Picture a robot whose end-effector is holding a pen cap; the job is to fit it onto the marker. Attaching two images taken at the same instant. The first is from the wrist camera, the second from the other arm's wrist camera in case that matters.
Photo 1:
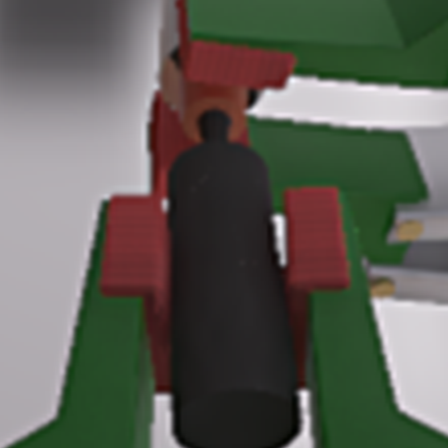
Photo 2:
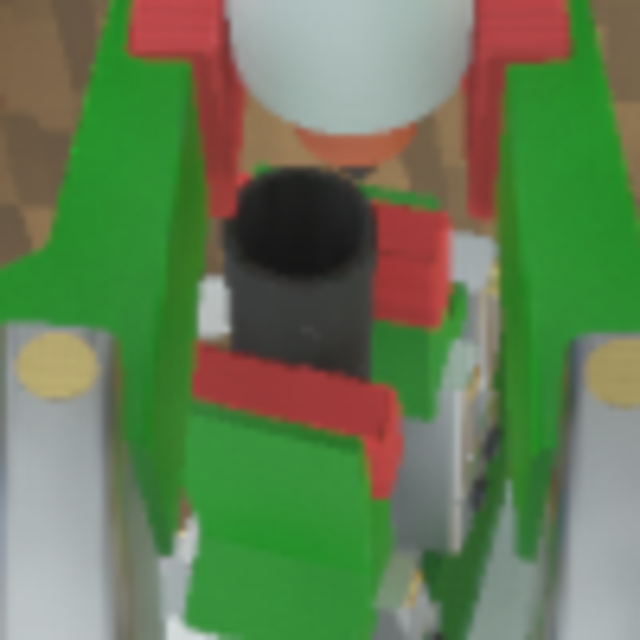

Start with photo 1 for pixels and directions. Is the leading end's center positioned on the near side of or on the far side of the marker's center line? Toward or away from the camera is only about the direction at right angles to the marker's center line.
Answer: Near side
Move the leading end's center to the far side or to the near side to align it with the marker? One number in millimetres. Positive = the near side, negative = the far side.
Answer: -5.4
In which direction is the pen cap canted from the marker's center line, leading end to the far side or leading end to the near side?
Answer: Far side
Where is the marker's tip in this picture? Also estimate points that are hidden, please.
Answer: (214, 150)
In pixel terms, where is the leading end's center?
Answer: (218, 177)
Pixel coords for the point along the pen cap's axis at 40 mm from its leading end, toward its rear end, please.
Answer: (236, 412)
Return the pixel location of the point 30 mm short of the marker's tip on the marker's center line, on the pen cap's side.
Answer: (220, 302)
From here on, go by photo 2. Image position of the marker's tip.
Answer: (357, 162)
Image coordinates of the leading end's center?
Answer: (299, 224)
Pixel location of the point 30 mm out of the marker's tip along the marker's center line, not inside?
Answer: (365, 324)
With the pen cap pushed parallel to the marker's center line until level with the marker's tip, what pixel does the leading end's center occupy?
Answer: (292, 152)
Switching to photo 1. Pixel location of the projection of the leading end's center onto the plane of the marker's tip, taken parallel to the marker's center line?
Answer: (216, 122)
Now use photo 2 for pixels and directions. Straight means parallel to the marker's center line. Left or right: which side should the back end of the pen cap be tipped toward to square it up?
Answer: Right
